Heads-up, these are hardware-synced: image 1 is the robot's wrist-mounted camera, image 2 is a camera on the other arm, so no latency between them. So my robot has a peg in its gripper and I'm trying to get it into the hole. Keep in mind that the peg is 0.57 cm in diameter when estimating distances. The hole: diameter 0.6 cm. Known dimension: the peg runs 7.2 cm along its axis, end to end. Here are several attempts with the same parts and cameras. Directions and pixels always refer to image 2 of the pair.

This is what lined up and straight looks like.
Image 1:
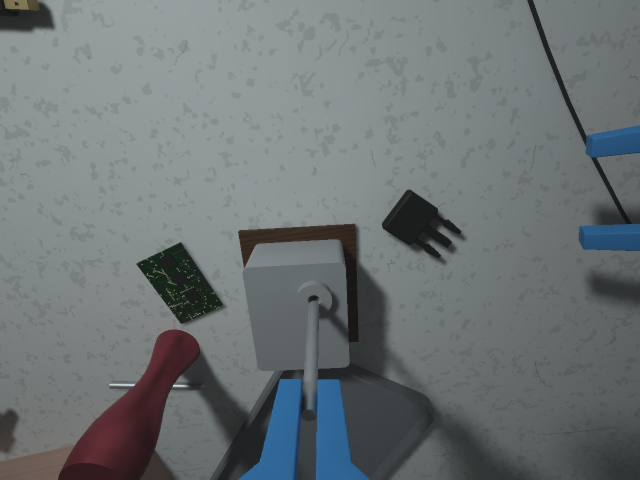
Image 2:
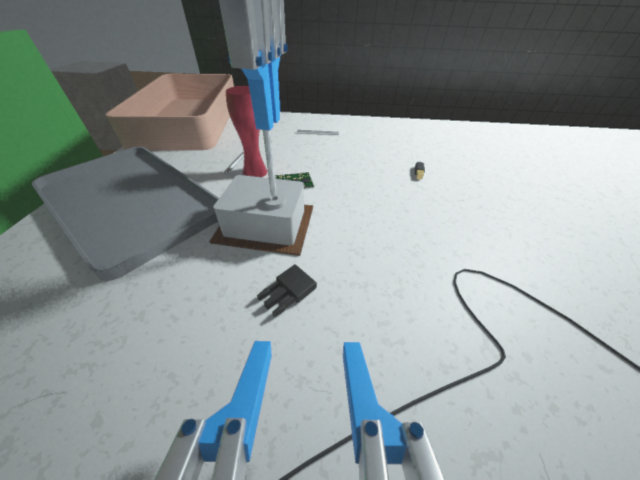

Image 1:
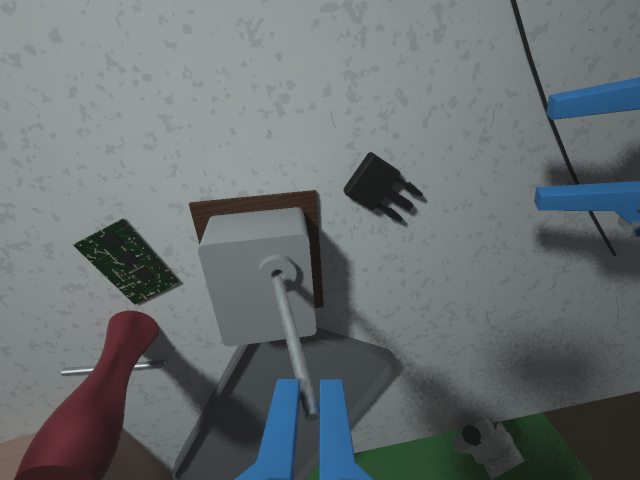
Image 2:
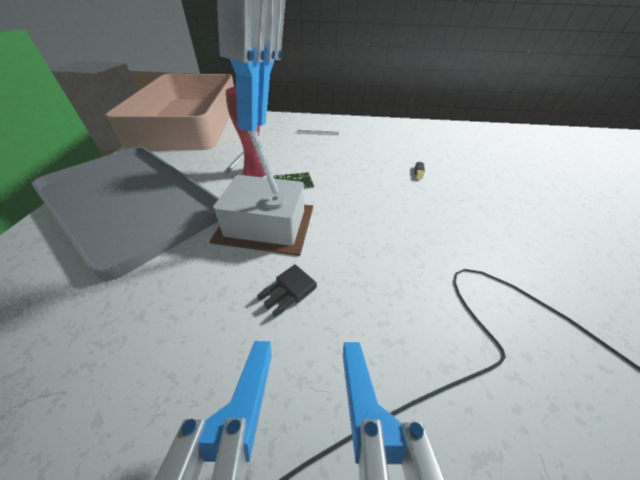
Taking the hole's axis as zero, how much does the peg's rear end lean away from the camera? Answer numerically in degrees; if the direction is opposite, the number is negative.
-5
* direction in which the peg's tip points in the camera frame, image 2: [0.16, 0.61, 0.78]
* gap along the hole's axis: 5.2 mm

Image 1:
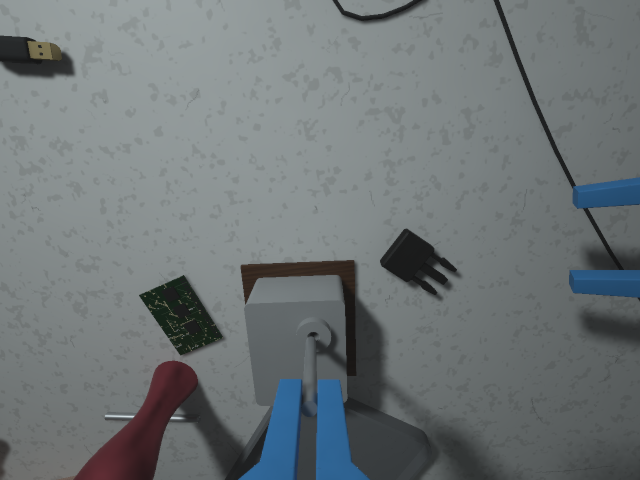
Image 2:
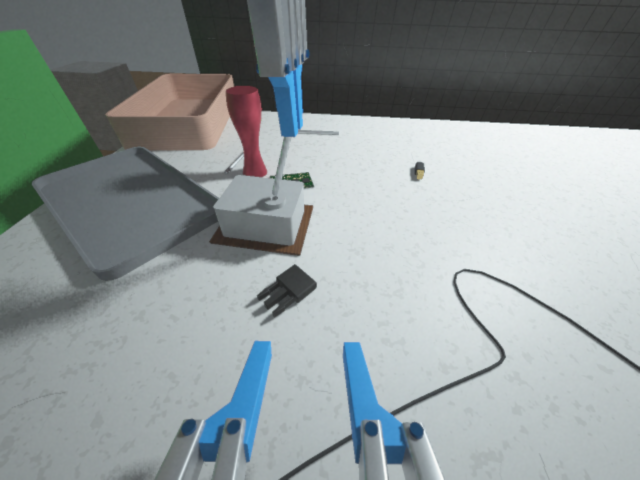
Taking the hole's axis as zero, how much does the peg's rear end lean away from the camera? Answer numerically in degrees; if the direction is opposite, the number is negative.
-8
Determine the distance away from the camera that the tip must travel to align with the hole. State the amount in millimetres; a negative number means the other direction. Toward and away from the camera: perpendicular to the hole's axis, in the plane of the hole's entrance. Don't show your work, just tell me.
-1.3
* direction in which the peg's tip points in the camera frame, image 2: [-0.29, 0.61, 0.73]
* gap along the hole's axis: 2.7 mm

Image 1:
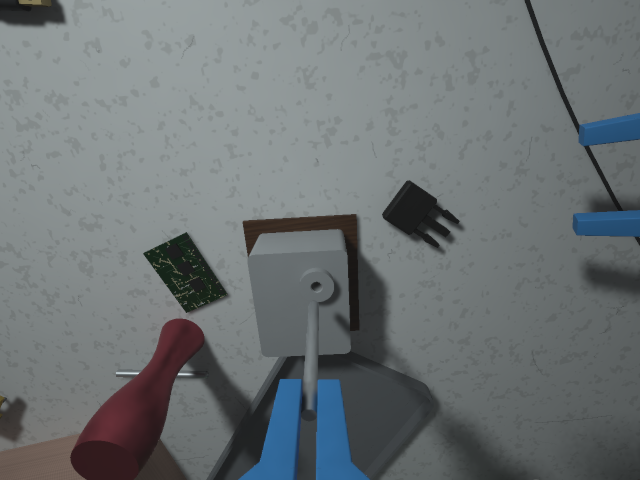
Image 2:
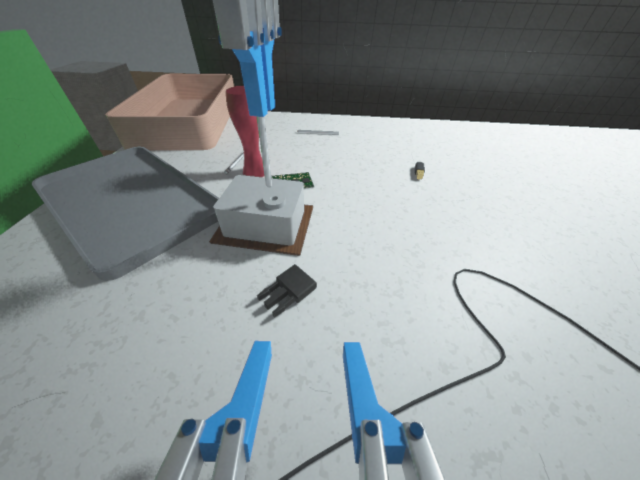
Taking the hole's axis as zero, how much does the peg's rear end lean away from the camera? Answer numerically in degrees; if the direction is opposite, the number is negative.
0
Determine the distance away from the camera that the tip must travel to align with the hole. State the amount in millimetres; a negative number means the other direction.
-2.8
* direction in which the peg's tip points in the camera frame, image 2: [-0.02, 0.71, 0.71]
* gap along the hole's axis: 10.4 mm

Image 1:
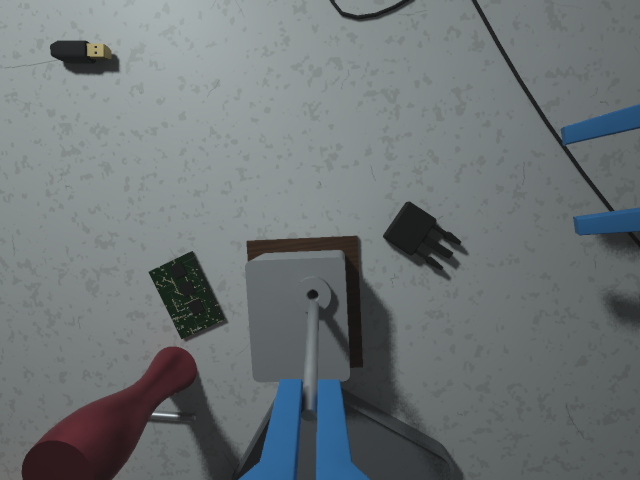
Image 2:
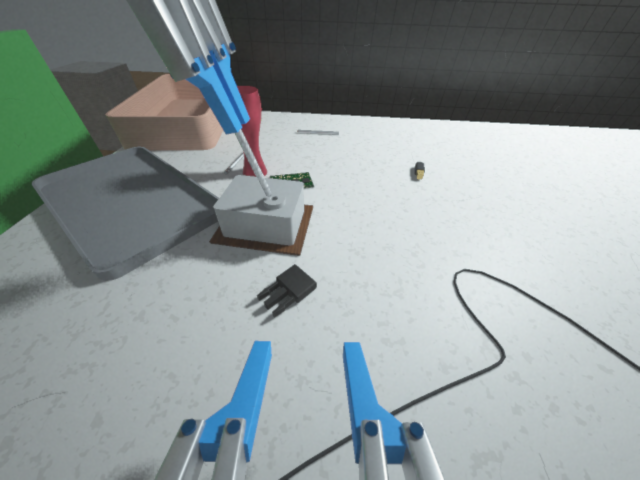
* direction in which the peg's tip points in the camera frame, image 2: [0.27, 0.68, 0.68]
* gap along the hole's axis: 2.2 mm
